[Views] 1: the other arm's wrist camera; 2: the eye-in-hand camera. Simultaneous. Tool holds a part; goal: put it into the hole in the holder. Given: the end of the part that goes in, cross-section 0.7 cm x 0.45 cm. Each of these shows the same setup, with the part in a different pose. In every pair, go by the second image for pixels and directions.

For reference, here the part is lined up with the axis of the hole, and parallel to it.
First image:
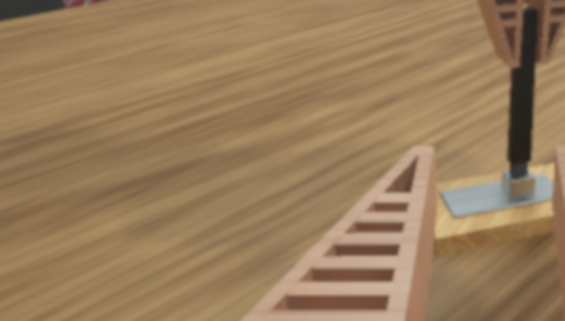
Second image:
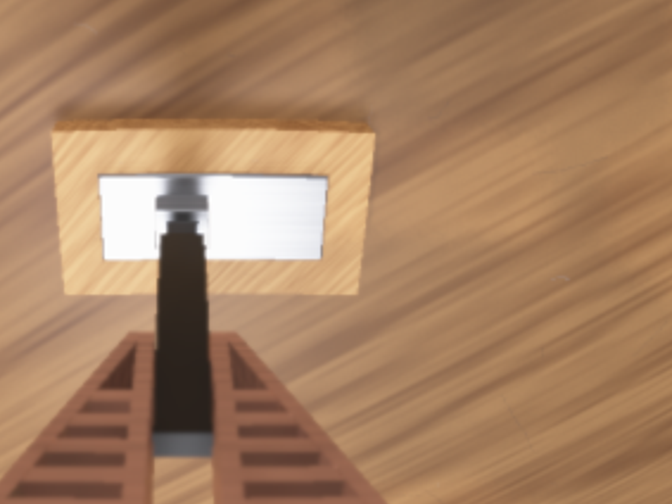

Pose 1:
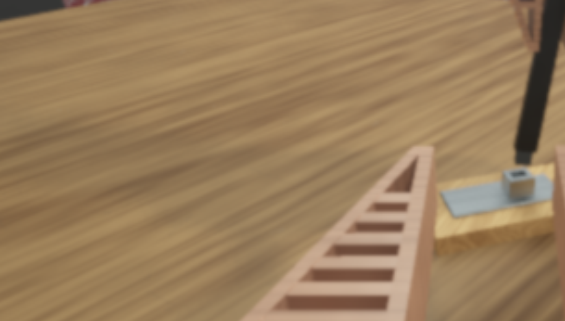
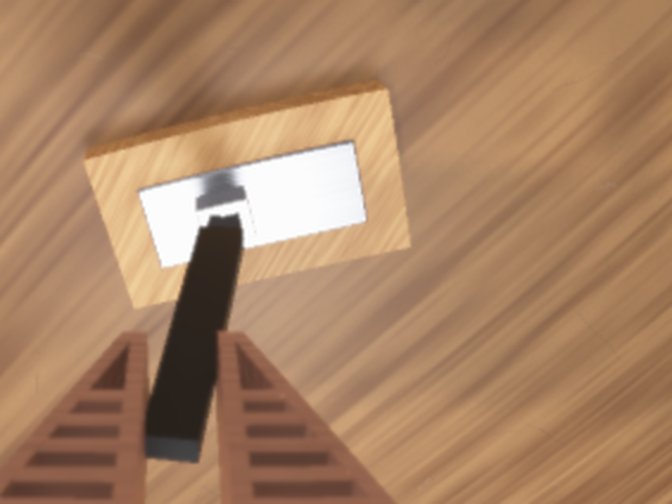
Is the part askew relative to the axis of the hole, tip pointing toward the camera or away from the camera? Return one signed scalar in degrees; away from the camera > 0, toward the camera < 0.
-1.1

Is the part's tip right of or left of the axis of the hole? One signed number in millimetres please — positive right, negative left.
0

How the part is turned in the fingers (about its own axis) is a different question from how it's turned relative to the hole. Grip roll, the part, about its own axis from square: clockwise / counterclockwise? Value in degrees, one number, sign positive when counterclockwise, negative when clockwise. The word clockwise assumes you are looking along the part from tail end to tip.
0.2

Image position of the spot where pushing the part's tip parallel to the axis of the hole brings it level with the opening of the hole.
(223, 210)

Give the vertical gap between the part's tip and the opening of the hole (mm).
7 mm
